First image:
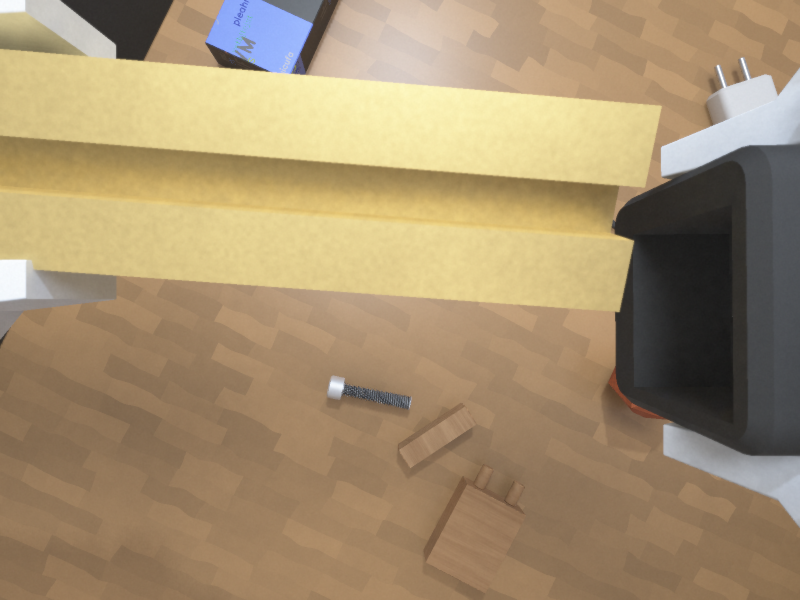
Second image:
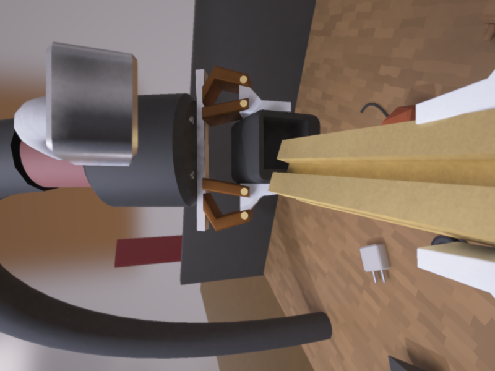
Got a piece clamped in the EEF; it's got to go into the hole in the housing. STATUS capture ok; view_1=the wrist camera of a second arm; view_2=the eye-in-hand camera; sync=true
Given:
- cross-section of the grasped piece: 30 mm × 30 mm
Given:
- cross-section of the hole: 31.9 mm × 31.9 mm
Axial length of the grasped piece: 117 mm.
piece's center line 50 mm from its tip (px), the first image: (314, 183)

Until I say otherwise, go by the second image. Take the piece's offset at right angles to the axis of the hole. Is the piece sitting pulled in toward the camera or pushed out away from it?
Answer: Pulled in toward the camera, 4 mm.
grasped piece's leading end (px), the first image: (598, 205)
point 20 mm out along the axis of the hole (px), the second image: (304, 139)
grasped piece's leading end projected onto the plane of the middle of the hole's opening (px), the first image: (676, 204)
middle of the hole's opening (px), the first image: (674, 312)
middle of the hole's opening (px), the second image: (286, 143)
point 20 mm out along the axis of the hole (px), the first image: (560, 312)

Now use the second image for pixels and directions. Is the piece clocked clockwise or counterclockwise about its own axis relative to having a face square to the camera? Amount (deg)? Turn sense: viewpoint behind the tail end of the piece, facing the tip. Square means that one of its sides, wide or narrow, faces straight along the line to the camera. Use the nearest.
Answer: clockwise, 13 deg
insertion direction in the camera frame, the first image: [1.00, -0.01, -0.02]

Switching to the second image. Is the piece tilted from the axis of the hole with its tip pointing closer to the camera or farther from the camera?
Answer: farther

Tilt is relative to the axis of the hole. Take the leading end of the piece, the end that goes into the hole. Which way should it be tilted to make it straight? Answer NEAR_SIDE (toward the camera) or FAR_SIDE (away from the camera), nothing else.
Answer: NEAR_SIDE
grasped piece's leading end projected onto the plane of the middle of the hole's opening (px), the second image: (285, 173)
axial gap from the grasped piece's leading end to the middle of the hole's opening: 13 mm

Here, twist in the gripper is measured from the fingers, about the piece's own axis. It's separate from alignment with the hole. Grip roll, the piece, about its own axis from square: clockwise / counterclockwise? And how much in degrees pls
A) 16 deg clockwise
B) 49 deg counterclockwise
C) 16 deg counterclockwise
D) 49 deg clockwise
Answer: A
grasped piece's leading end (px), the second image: (297, 173)

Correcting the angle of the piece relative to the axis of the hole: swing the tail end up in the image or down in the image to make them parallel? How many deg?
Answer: up, 4 deg

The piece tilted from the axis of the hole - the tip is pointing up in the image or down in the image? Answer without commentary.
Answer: up
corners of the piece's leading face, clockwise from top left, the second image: (282, 140), (324, 156), (311, 204), (267, 190)

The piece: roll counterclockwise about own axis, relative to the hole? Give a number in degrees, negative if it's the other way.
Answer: -16

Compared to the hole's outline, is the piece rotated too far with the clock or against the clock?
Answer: with
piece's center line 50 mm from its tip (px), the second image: (355, 176)
